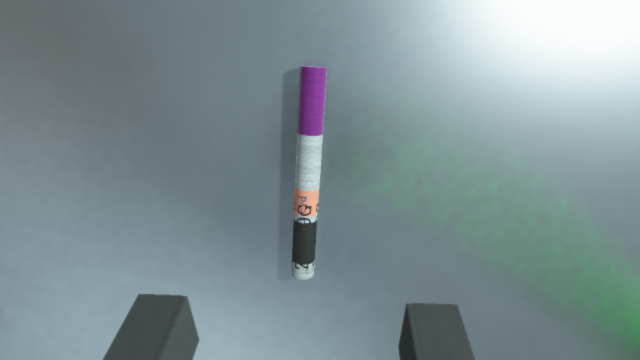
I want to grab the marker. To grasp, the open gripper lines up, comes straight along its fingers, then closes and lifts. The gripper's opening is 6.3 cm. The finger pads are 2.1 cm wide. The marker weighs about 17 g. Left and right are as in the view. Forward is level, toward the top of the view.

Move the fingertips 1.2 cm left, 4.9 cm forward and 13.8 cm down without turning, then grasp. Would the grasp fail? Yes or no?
No

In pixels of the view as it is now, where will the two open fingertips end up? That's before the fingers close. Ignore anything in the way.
(245, 102) and (349, 103)
